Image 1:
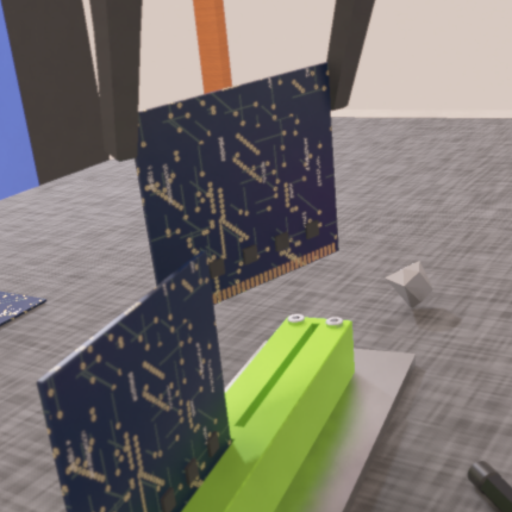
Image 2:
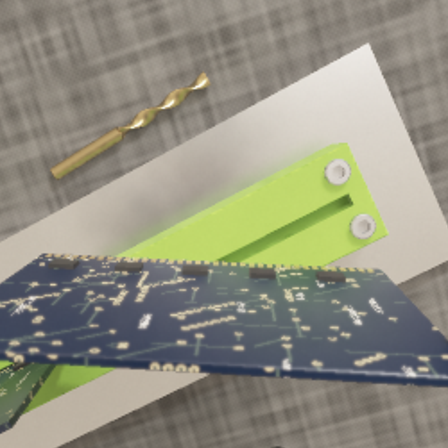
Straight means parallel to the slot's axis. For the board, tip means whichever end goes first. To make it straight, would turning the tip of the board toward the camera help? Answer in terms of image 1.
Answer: Yes

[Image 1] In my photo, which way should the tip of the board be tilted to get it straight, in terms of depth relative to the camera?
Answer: Toward the camera

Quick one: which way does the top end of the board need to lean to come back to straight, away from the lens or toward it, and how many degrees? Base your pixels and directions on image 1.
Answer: Away from the lens, 3°

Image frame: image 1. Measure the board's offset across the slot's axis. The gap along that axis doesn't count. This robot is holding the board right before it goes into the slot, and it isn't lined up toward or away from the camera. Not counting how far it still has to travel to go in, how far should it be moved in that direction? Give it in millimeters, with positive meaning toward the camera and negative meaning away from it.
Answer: +2.7 mm

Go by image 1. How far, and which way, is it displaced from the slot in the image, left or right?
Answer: 5.7 mm left

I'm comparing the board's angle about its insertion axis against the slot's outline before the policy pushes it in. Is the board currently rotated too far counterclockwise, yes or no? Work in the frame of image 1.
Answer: No.

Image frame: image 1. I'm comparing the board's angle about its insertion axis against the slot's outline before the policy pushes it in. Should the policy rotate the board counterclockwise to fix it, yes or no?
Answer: Yes.

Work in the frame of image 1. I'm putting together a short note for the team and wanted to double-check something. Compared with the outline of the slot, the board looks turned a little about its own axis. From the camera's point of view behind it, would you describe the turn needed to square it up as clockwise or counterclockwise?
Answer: Counterclockwise
